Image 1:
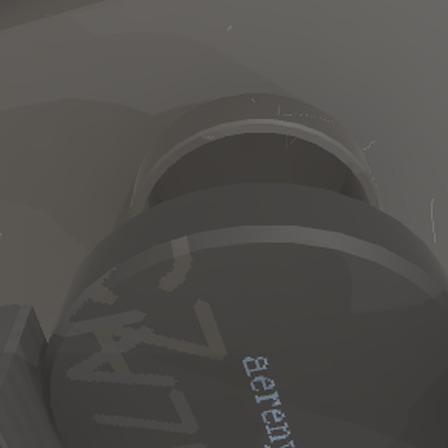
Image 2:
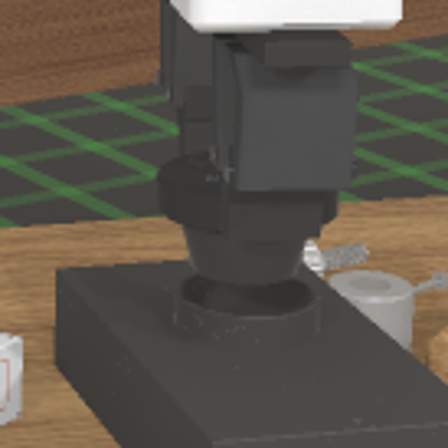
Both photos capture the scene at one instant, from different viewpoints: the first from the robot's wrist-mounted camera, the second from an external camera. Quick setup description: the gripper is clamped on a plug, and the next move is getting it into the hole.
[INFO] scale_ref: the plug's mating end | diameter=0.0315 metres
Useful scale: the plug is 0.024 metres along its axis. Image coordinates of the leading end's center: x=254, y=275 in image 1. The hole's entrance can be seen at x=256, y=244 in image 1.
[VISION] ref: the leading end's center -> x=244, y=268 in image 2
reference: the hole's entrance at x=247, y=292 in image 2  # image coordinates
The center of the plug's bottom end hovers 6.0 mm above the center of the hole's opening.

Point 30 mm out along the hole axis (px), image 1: x=272, y=408
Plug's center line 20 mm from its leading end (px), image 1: x=260, y=387
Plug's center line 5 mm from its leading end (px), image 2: x=244, y=248
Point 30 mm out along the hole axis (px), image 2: x=252, y=175
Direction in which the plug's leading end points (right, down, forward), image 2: [0.02, 0.97, 0.23]
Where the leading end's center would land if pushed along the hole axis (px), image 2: x=243, y=291
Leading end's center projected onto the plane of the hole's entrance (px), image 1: x=252, y=249
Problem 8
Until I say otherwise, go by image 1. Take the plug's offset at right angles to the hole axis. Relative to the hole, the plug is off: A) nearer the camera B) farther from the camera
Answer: B
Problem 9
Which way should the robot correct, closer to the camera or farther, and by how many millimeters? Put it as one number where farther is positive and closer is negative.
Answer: -1 mm
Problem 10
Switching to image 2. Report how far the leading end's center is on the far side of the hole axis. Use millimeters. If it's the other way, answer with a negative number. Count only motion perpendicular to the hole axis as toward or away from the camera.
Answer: 0
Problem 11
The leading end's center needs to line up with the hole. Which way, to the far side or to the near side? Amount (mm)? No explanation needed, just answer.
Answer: 0 mm
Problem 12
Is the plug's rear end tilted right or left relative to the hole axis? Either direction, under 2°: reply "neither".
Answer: neither
